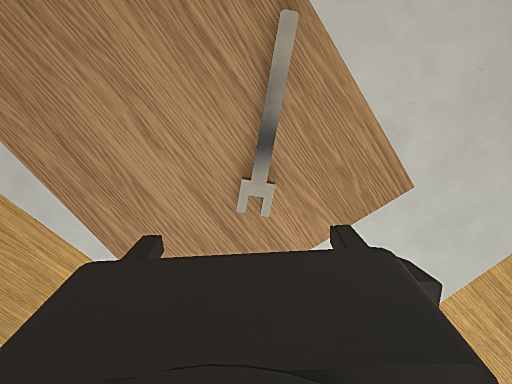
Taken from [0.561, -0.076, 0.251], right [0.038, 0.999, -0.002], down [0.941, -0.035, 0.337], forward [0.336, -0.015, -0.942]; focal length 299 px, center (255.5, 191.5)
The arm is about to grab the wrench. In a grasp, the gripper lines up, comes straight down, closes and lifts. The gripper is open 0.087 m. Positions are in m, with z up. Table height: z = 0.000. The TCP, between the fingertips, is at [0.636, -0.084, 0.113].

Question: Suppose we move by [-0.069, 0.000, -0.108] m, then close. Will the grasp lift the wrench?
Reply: Yes.

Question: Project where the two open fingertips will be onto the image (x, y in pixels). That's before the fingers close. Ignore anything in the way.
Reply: [191, 97] and [302, 90]

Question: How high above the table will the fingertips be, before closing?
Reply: 0.005 m
